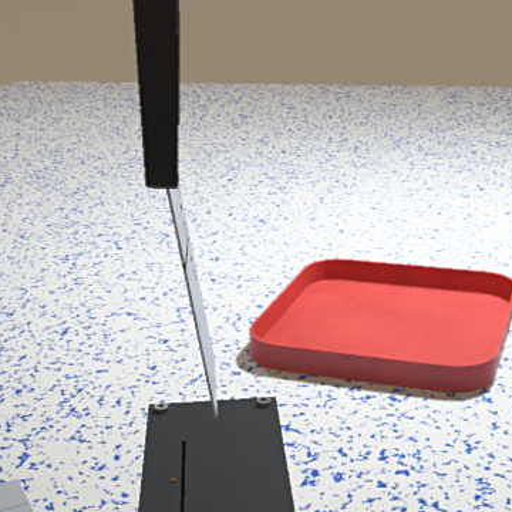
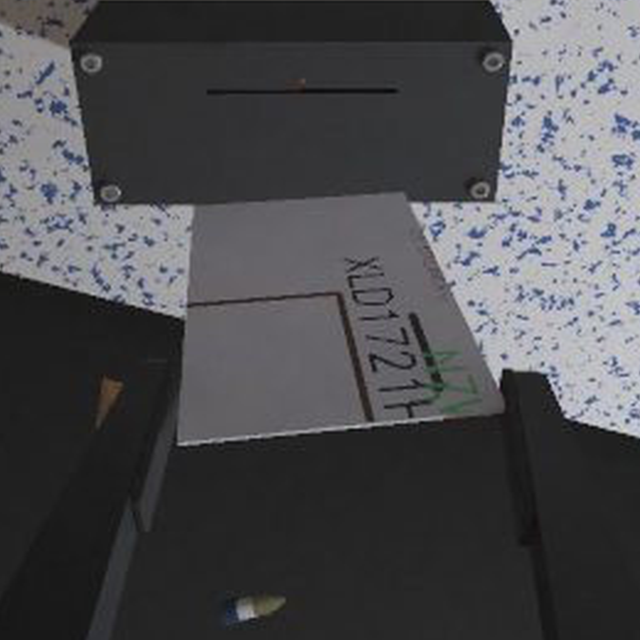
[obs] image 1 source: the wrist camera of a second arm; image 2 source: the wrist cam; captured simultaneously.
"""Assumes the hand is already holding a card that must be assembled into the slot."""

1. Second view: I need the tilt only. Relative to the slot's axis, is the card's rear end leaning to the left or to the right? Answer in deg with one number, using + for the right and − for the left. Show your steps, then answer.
Tip at (300, 200)
50 mm back along its center line: (322, 306)
If it were straight, that would be at (295, 332)
The difference has a component of 25.2 px to the right
At about 4.94 px/mm, that's 25.2 / 4.94 = 5.1 mm
Its rear end leans asin(5.1 / 50) = 6° that way, so its tip points to the left
So: 6
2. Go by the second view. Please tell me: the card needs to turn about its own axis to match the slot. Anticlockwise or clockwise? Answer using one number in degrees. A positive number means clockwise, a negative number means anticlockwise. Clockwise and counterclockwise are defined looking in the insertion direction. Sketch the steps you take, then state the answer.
Across its tip, its midline runs from (199, 207) to (398, 193)
Matched to the slot, that would run from (199, 206) to (398, 194)
So it's rolled about 0°
So: 0
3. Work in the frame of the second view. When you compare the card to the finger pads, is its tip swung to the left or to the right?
Left
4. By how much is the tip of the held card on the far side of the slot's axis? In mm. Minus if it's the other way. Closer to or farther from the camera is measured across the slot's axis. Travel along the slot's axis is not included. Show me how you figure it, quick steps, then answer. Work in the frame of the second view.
The second view: tip at (300, 200), slot at (302, 91)
The first view: tip at (214, 387), slot at (182, 479)
Let g be the gap along the axis, d the offset away from the second view's camera, and s the offset to the right in the second view
s ≈ 0.5 mm
In the second view it looks 27.8 mm out along the axis: 0.42 g + 0.91 d = 27.8
In the first view it looks 29.4 mm out along the axis: 0.84 g - 0.07 d + 0.54 s = 29.4
Solving: g = 35.8 mm, d = 14.0 mm
So: 14.0
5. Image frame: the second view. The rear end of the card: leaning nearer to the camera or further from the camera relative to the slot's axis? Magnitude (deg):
7° nearer
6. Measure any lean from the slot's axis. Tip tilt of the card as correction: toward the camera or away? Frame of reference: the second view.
As correction, the tip should be tilted 7° toward the camera.
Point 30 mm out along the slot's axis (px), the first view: (174, 405)
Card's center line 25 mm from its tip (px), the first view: (199, 314)
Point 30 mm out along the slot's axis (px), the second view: (300, 141)
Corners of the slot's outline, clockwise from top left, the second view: (209, 89), (394, 88), (394, 93), (210, 94)
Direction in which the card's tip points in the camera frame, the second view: [-0.14, -0.37, 0.92]
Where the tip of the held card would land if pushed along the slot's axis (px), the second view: (302, 134)
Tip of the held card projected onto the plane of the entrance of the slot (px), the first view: (221, 477)
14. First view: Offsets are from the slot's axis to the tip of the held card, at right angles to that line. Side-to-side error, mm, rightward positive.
14.0 mm
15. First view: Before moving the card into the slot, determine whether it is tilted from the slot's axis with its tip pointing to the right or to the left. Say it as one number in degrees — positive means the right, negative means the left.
7
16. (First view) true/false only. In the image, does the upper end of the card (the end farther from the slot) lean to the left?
true
